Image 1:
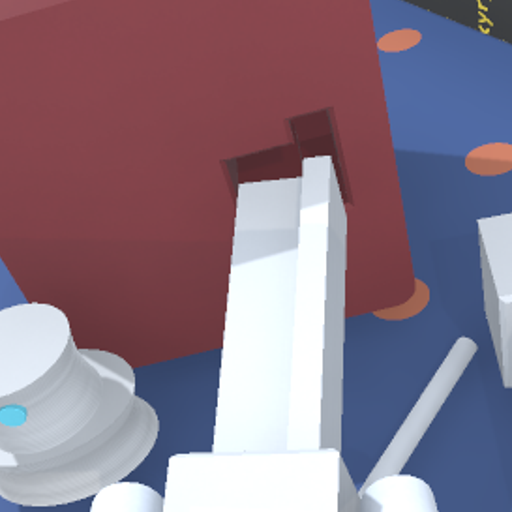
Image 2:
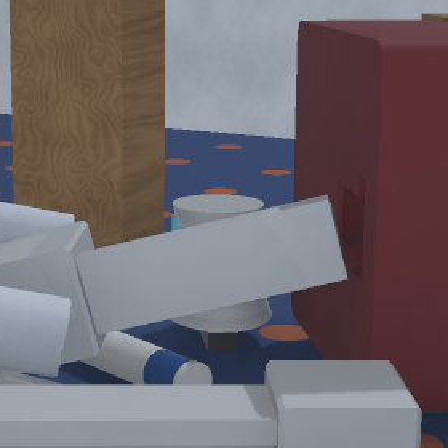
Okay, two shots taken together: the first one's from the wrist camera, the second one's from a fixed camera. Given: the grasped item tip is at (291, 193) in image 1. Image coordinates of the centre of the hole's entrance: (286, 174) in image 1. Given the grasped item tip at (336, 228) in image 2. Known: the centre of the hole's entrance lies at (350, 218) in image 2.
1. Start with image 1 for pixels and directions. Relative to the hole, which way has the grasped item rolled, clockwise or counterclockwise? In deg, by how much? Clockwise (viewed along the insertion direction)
0.2° clockwise
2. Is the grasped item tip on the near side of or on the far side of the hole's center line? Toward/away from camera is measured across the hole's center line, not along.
far side
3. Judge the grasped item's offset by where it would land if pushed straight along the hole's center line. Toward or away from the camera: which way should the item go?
Toward the camera
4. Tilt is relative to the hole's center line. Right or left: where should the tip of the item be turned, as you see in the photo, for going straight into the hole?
left
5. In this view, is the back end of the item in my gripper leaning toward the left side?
Yes
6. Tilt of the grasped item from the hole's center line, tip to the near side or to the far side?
near side
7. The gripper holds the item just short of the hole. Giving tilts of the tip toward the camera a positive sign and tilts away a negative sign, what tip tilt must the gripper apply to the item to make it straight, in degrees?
-16.4°
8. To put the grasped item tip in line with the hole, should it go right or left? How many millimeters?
0.4 mm left
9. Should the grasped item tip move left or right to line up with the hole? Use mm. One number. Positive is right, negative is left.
-0.4
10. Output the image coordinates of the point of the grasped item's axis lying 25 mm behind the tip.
(284, 302)
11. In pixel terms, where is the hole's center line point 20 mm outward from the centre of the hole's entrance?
(296, 235)
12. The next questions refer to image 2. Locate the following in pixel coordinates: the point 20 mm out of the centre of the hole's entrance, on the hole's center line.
(264, 220)
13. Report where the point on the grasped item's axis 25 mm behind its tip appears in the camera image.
(230, 253)
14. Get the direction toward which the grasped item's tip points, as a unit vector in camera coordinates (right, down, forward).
[0.96, -0.23, -0.17]
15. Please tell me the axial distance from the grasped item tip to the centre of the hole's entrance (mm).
3.2
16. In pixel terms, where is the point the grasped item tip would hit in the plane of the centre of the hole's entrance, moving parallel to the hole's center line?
(350, 228)
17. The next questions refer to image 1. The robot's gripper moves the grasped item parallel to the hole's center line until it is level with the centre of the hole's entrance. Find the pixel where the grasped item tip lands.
(289, 184)
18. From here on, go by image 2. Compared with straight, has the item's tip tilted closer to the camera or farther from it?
Closer to the camera.
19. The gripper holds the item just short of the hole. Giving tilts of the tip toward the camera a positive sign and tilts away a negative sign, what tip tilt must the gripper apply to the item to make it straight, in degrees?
-15.3°
